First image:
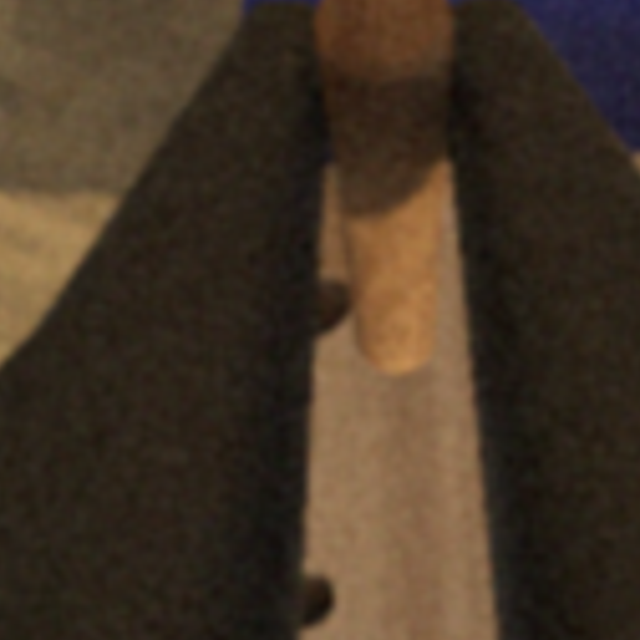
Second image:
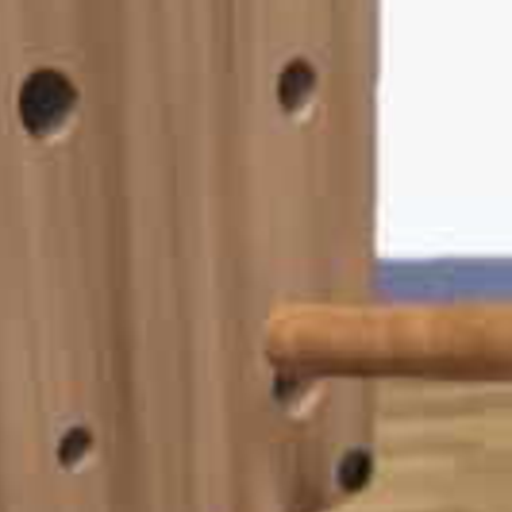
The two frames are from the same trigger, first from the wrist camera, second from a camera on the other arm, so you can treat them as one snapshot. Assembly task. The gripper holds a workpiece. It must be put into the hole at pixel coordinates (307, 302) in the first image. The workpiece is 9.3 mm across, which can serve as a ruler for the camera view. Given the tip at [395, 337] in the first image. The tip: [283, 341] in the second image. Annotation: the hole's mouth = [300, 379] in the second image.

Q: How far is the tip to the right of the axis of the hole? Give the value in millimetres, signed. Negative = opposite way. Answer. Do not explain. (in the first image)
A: 10.4
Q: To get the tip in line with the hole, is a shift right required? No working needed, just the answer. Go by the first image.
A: No
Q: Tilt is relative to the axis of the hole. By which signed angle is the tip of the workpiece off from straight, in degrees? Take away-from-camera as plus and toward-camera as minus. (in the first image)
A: +11°
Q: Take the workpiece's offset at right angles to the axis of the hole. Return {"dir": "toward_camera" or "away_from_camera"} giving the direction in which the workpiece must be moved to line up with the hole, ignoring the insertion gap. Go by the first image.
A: {"dir": "away_from_camera"}
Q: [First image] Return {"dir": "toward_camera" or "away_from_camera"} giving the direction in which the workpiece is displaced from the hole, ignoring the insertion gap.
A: {"dir": "toward_camera"}
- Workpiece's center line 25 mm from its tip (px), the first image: [392, 262]
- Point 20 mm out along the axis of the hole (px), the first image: [296, 215]
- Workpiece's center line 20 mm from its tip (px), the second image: [401, 341]
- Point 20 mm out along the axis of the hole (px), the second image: [409, 410]
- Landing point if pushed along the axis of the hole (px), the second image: [244, 330]
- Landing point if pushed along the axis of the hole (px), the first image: [396, 365]
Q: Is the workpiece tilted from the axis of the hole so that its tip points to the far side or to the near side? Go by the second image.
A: Far side
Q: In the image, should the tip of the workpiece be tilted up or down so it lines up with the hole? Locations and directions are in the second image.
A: up
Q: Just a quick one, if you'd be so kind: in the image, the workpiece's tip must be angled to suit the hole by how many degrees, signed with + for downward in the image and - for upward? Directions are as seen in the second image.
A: -10°
